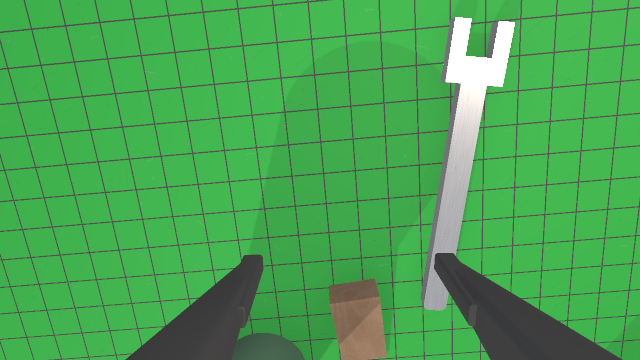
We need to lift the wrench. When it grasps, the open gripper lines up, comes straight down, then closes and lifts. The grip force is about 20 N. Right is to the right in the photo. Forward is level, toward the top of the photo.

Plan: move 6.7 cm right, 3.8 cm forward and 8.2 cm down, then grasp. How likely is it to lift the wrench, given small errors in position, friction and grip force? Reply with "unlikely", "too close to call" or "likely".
too close to call

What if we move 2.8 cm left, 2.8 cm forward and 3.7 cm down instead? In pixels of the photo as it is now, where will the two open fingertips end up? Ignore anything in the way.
[213, 171] and [355, 169]

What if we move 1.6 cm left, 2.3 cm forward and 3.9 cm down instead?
[239, 182] and [379, 180]

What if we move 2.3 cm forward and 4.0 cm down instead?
[273, 181] and [413, 179]

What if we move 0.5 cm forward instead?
[262, 251] and [435, 249]
